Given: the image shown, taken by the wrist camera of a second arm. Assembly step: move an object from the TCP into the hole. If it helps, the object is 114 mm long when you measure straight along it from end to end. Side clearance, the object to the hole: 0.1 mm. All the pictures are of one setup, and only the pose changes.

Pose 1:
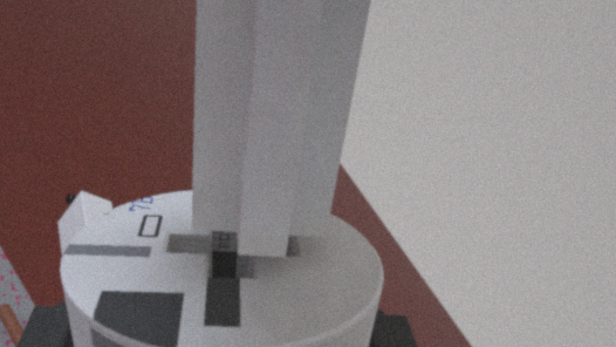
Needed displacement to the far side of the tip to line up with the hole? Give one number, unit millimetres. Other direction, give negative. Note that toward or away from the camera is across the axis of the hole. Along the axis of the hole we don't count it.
0.3
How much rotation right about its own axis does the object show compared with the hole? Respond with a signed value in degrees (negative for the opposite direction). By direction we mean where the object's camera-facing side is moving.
0.9
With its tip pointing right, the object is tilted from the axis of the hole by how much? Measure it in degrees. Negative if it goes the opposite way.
-2.1
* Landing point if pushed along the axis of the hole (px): (256, 244)
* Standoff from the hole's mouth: 6.5 mm

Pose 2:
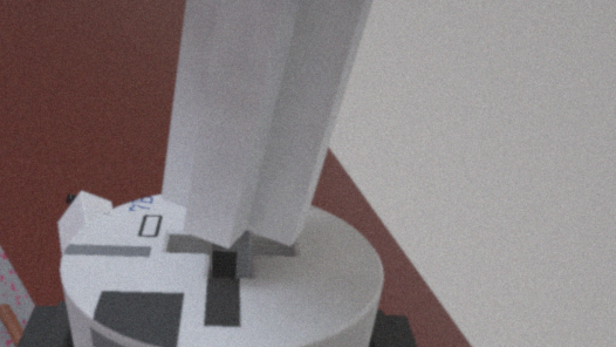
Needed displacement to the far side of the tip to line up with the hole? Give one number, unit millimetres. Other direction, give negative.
5.8
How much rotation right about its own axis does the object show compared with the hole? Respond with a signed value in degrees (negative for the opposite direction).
-21.5
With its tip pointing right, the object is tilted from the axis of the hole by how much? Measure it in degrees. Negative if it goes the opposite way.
-9.5
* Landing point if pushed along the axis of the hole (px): (231, 252)
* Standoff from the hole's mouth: 11.4 mm

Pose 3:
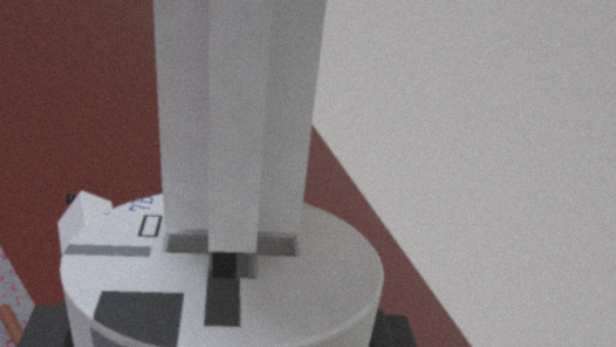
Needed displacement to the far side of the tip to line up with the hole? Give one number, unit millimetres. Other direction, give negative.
0.0
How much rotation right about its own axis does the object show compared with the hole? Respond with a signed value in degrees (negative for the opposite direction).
0.0
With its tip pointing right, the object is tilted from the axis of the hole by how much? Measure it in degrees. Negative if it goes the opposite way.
0.0
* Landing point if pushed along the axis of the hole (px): (231, 242)
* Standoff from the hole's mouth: 6.9 mm

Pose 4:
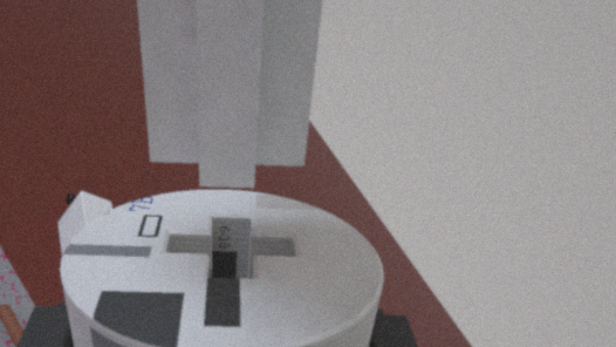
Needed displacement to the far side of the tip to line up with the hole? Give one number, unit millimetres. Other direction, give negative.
6.3
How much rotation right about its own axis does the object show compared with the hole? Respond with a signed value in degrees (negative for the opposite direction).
0.0
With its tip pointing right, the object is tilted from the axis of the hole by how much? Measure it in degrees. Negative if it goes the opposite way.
0.5
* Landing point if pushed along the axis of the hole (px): (225, 253)
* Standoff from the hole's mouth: 27.4 mm

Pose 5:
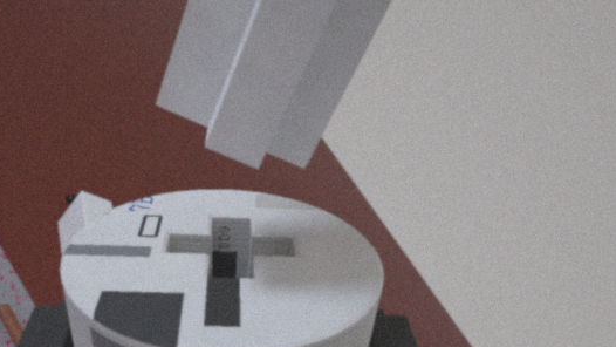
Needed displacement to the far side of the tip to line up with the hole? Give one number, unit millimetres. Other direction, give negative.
8.7
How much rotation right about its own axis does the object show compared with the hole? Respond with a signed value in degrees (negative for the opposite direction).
-0.8
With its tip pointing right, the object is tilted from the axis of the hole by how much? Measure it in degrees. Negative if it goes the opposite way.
-20.7
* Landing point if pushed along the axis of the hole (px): (229, 257)
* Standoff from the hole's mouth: 34.0 mm

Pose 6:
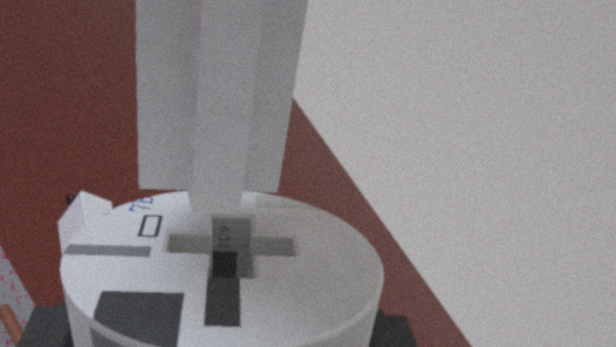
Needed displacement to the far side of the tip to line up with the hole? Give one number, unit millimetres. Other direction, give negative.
-2.4
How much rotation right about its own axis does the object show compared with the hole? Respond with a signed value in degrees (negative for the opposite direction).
8.7
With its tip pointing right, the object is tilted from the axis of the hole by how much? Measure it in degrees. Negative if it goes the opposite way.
-3.7
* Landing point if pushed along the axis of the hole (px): (207, 238)
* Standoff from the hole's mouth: 17.1 mm

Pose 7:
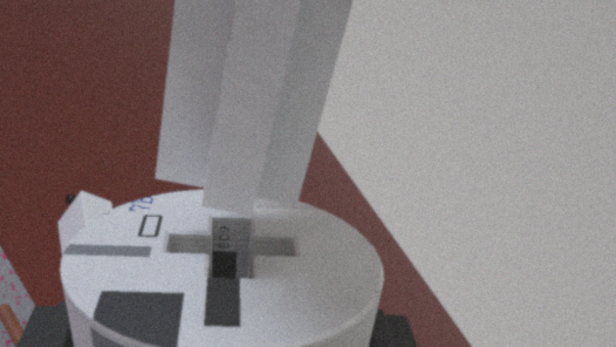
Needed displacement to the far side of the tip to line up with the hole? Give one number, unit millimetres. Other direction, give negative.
2.3
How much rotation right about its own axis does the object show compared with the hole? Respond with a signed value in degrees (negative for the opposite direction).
0.0
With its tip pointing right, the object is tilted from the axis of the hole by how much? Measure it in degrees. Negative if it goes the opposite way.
-9.1
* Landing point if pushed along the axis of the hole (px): (225, 246)
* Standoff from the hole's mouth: 18.2 mm
